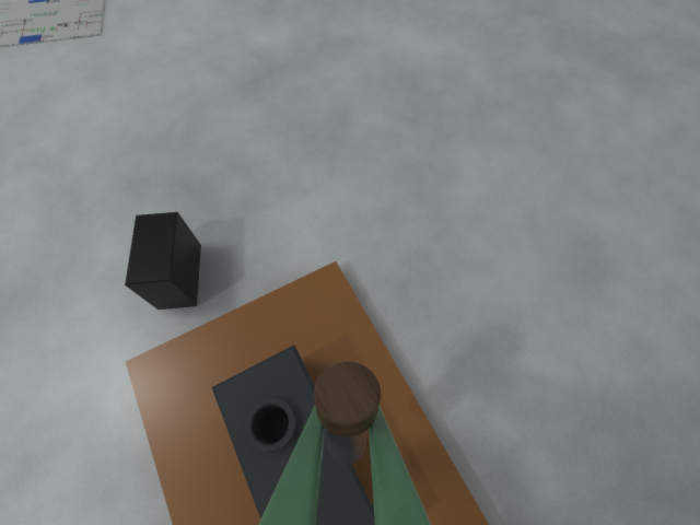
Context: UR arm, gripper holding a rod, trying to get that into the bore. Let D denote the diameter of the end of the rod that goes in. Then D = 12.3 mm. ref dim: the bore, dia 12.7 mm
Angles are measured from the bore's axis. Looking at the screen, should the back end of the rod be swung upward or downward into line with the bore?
downward
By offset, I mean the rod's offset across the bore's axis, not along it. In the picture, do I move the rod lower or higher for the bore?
Move it higher in the picture.
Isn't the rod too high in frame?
No
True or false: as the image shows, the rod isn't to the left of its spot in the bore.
True
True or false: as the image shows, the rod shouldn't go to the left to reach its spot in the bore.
False
